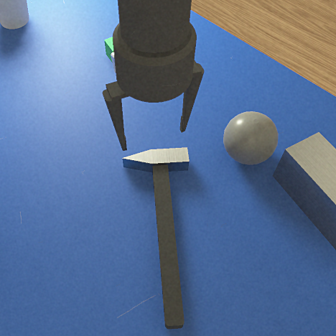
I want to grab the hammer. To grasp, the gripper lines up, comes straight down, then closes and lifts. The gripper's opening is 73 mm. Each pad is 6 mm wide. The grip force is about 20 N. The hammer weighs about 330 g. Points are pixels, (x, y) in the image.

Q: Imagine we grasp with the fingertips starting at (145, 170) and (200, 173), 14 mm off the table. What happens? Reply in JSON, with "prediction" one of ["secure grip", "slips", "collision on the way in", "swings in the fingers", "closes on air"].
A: {"prediction": "secure grip"}
